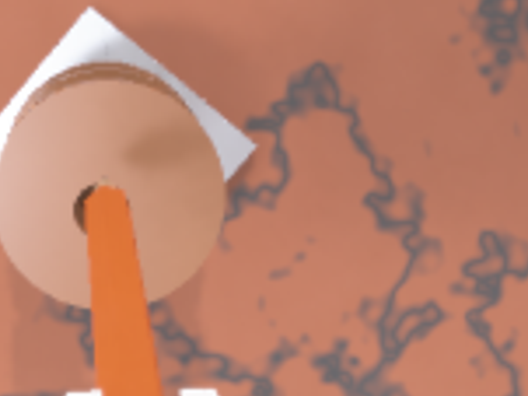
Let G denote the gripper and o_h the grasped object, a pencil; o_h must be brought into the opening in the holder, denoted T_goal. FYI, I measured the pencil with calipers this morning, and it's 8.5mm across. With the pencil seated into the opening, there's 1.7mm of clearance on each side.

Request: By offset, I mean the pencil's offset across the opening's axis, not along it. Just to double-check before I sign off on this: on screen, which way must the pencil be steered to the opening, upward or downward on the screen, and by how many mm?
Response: Downward, 9 mm
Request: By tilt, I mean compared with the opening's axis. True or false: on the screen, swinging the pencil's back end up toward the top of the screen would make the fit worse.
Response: False
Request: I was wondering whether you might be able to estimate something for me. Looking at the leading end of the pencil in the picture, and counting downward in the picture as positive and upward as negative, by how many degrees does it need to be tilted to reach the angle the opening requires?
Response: +5.1°
